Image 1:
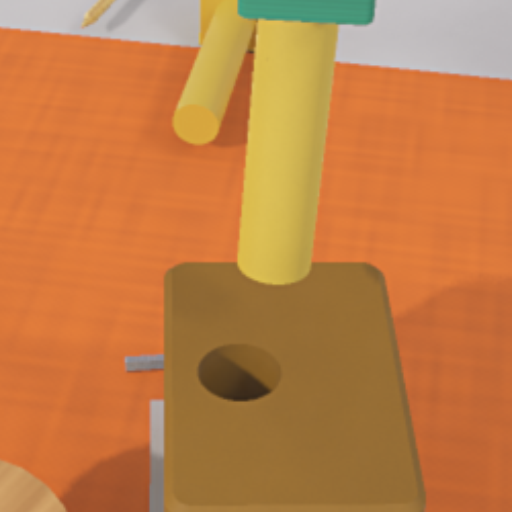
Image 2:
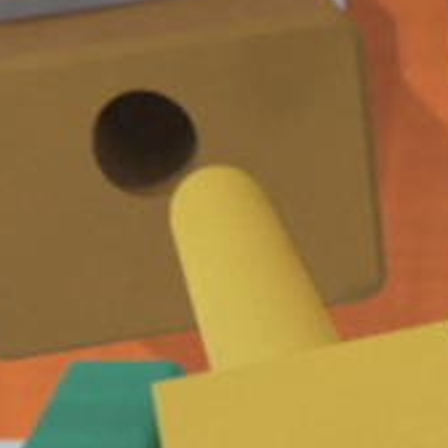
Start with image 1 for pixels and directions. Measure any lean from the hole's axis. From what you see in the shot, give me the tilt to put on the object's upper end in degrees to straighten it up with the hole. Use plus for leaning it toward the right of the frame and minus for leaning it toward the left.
-2.2°

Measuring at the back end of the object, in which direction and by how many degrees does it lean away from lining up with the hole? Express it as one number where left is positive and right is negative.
-2.2°

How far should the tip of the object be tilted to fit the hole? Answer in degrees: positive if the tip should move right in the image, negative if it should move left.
+2.2°

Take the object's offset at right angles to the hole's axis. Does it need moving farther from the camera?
No.

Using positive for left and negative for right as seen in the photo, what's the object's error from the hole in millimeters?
-5.4 mm

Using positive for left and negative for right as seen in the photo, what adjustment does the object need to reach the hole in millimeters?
+5.4 mm

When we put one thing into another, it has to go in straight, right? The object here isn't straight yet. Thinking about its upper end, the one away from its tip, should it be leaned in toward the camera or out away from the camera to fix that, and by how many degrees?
In toward the camera, 5.2 degrees.

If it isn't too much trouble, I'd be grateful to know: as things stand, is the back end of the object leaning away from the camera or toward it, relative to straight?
Away
